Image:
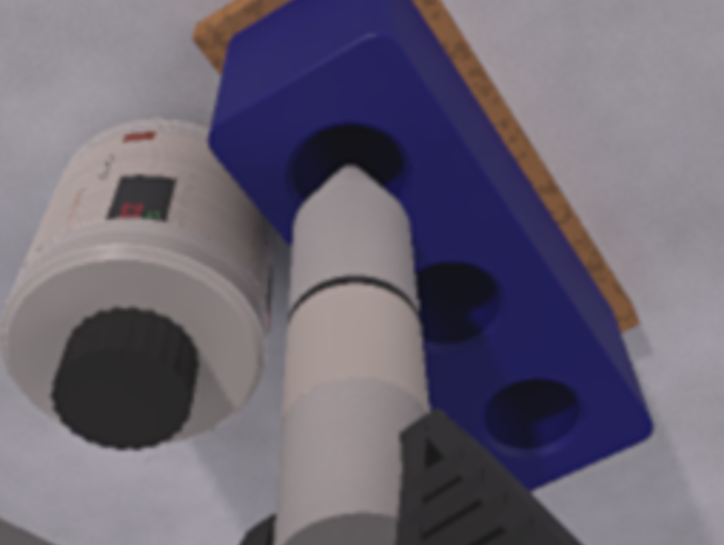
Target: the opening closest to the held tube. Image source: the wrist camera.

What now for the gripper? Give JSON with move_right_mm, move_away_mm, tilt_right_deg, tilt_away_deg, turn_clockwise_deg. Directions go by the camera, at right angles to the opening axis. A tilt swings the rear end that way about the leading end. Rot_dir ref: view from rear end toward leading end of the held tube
{"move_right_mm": -0.1, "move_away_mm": 0.2, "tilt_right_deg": 0, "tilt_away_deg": 0, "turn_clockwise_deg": 0}
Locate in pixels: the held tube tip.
(350, 177)
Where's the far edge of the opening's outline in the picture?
(350, 225)
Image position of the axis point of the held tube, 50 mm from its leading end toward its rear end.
(354, 362)
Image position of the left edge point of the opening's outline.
(292, 179)
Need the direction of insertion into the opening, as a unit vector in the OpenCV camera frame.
[-0.05, -0.52, 0.85]
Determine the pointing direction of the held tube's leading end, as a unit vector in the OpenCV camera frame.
[-0.05, -0.52, 0.85]
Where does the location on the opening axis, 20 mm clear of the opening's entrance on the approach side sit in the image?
(350, 240)
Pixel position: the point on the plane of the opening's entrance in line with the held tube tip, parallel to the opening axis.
(350, 177)
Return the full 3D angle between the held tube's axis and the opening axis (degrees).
0°
